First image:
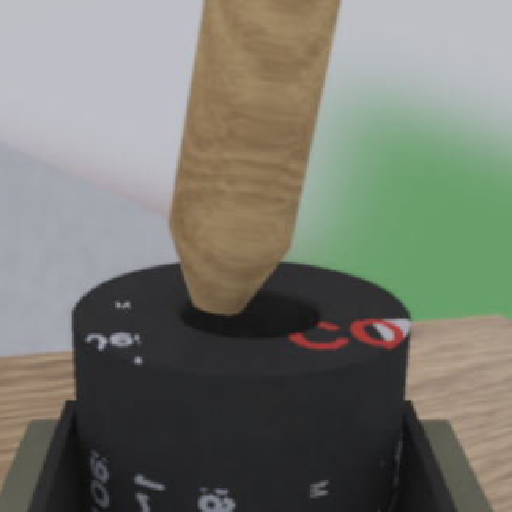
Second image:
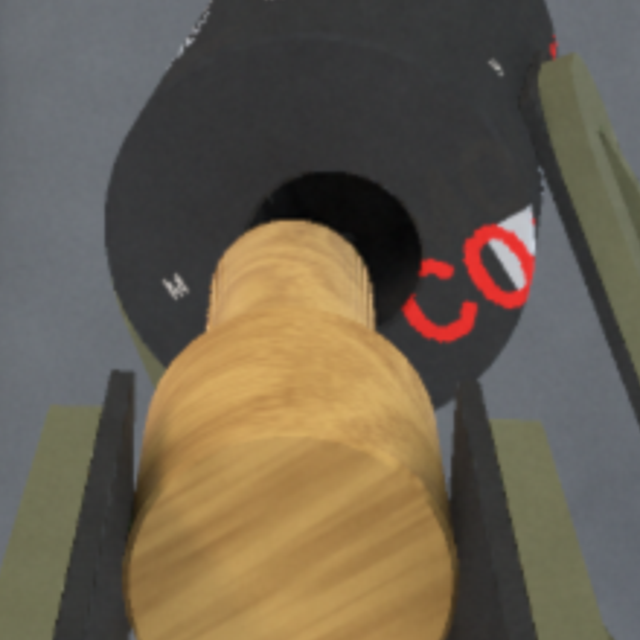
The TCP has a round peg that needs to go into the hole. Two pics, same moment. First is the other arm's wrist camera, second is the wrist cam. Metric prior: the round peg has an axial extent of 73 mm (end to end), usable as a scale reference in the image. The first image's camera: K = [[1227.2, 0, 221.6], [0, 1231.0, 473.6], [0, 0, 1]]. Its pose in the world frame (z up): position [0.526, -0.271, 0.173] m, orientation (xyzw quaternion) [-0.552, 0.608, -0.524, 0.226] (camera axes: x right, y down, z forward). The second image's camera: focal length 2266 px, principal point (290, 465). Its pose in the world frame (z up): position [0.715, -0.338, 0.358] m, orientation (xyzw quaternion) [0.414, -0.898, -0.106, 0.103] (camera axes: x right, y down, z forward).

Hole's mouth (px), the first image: (250, 312)
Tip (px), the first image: (216, 306)
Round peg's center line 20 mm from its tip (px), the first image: (245, 146)
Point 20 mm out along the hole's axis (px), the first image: (254, 151)
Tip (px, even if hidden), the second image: (291, 269)
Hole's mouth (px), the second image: (333, 256)
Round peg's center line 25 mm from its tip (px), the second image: (291, 354)
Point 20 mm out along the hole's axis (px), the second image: (305, 339)
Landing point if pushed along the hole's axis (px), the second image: (292, 266)
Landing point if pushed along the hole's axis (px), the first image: (216, 311)
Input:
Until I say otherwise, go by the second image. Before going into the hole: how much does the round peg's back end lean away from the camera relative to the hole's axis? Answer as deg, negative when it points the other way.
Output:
-7
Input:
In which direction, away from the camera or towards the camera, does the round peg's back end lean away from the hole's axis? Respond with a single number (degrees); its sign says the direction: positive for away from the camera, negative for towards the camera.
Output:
-7
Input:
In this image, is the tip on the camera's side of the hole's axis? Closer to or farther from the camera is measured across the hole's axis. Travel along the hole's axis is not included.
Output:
No
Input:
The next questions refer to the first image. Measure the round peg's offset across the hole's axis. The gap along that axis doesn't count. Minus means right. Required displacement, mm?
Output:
-4.3 mm
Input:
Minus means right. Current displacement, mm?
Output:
4.3 mm
